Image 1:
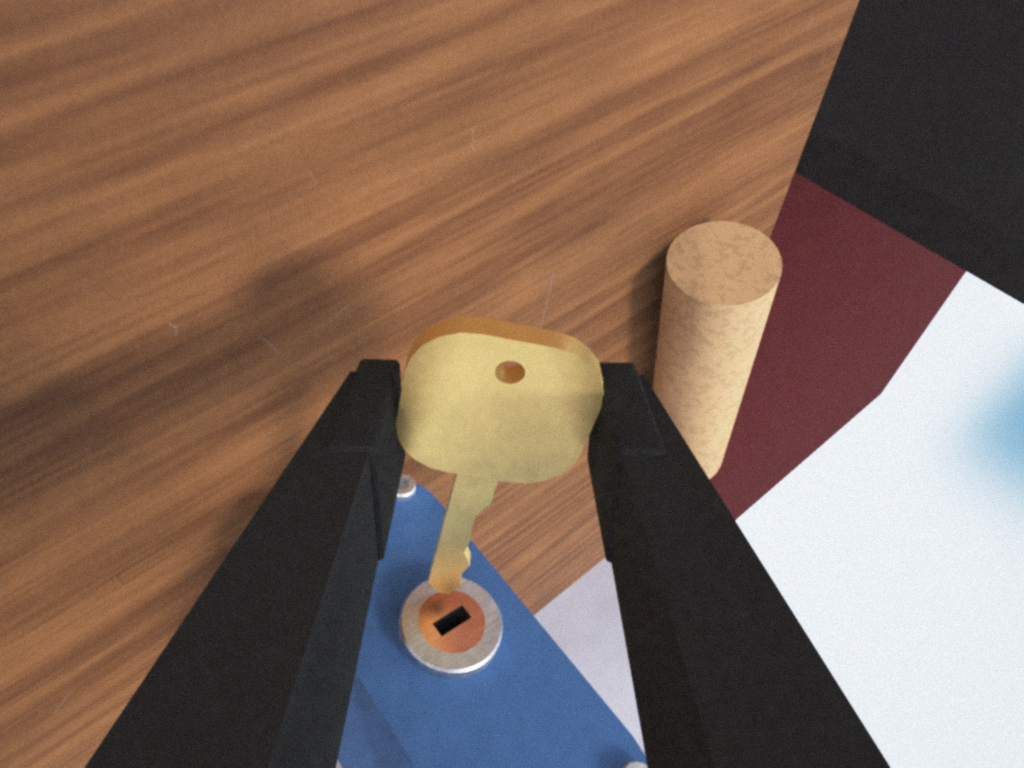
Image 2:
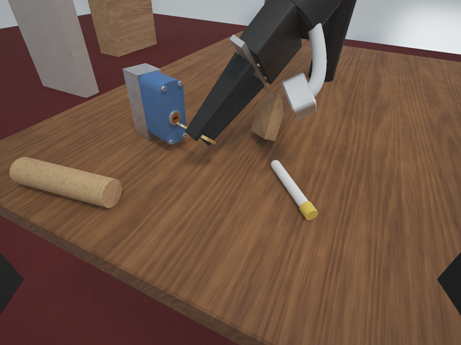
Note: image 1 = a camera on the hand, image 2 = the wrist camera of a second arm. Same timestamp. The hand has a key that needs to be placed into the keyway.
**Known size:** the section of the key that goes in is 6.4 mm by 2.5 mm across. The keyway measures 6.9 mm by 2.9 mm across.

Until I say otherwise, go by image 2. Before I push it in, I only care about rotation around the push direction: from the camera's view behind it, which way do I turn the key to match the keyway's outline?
Counterclockwise

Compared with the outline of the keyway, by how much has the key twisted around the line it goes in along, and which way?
Clockwise, 41°.

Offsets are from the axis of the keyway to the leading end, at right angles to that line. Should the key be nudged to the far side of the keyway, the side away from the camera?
No

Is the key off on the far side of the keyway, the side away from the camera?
Yes

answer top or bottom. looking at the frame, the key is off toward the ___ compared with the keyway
bottom

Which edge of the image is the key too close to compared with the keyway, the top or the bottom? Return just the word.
bottom
